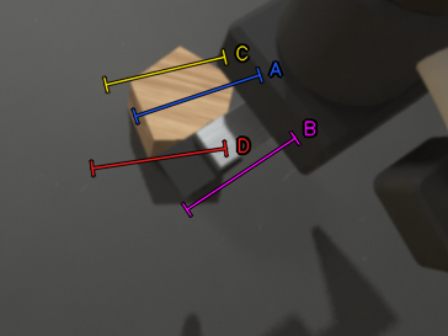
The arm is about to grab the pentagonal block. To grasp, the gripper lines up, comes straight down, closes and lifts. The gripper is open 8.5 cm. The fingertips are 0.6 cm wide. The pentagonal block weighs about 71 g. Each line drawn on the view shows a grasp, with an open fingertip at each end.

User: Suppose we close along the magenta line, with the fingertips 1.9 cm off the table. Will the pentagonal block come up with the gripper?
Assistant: No.
